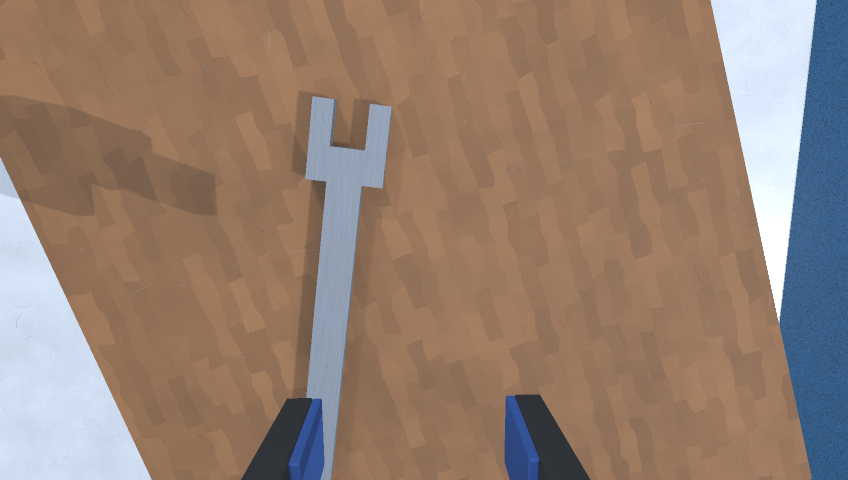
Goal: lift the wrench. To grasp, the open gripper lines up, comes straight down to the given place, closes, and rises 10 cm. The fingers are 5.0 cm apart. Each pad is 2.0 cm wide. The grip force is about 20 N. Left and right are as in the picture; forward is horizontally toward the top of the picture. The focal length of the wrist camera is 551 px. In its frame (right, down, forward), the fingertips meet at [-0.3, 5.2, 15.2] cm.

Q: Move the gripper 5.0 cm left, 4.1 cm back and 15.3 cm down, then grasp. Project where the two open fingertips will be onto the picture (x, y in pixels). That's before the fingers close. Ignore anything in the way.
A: [279, 356] and [368, 354]

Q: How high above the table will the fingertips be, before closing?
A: 0.5 cm

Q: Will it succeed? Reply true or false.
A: true
